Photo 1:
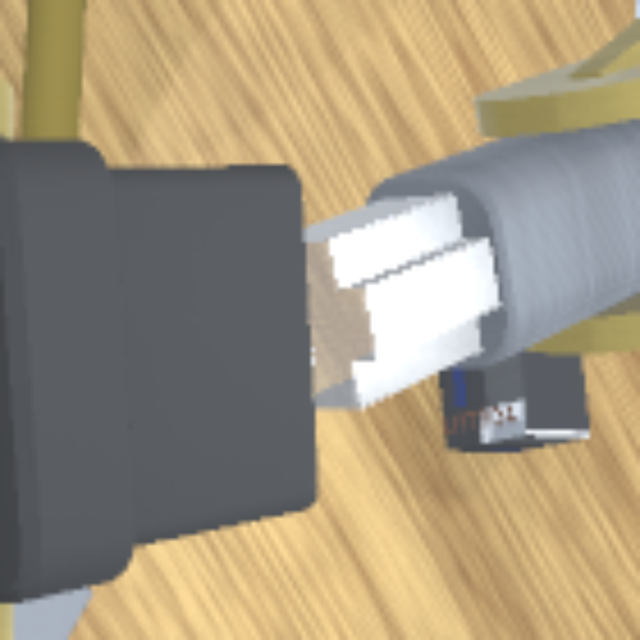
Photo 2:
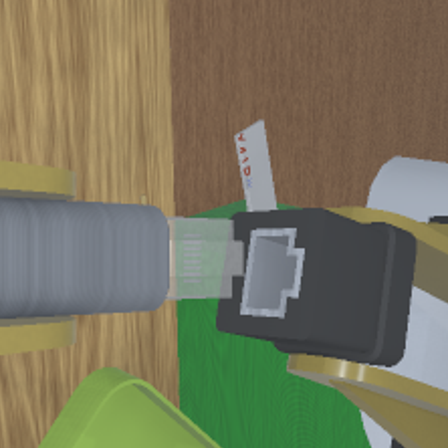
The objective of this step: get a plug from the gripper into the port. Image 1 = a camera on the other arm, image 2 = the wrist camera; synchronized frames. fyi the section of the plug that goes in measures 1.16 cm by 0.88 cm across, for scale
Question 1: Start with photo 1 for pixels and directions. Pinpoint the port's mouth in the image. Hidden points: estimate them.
(187, 340)

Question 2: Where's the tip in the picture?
(305, 327)

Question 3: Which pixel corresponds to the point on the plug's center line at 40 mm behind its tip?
(608, 199)

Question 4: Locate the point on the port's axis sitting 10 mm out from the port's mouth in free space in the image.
(291, 329)

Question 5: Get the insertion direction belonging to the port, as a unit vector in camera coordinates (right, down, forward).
[-0.72, 0.09, -0.68]

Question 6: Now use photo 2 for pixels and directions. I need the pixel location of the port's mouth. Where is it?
(267, 272)

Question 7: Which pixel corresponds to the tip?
(217, 258)

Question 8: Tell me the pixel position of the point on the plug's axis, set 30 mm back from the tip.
(54, 258)

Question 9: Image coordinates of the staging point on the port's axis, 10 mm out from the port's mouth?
(225, 260)

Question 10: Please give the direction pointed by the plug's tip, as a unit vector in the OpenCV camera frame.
[0.79, -0.01, 0.61]

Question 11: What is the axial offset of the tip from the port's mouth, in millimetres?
11.5 mm

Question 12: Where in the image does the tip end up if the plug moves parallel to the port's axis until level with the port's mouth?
(267, 272)

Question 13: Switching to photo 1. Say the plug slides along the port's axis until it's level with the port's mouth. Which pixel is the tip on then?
(186, 340)

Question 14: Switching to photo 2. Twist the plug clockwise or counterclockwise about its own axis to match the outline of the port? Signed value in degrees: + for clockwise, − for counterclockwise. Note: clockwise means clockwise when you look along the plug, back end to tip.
0.0

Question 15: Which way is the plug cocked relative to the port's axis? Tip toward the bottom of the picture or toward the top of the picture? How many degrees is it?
up, 11.0°
